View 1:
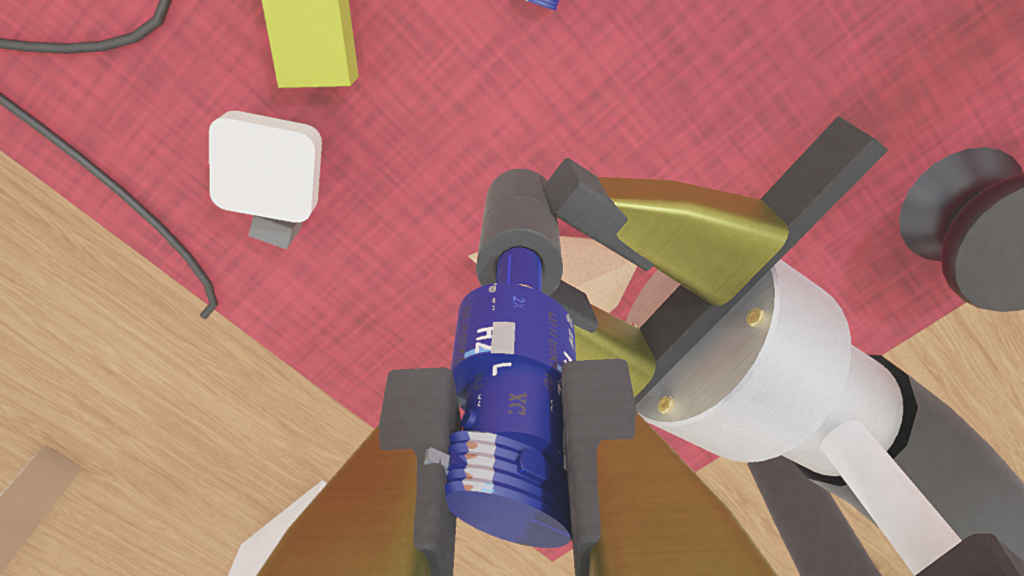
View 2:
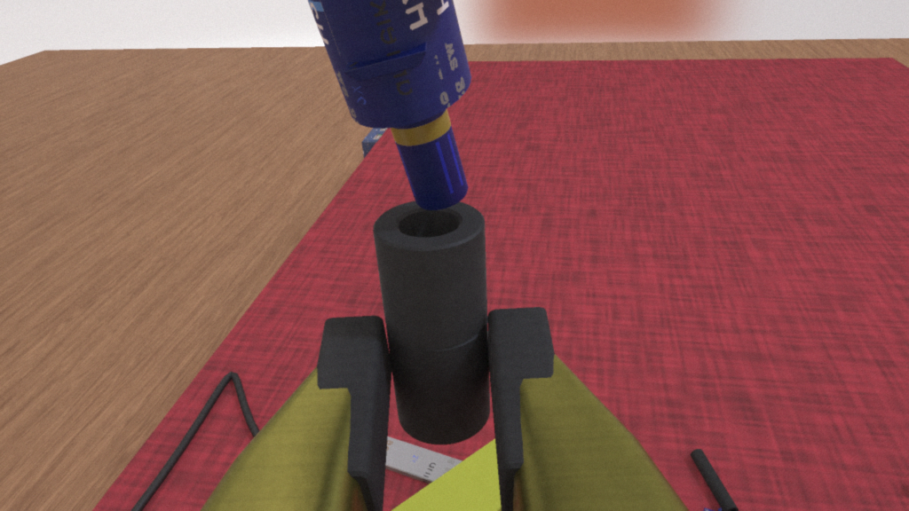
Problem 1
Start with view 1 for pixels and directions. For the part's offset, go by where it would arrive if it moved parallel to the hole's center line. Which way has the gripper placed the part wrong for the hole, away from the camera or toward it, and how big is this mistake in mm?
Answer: Toward the camera, 3.0 mm.
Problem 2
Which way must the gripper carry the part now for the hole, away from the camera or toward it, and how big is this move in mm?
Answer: Away from the camera, 3.0 mm.
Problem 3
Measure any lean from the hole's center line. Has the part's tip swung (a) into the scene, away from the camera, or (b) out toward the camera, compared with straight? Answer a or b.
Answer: b
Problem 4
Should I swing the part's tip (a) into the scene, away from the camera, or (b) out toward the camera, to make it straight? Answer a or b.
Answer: a
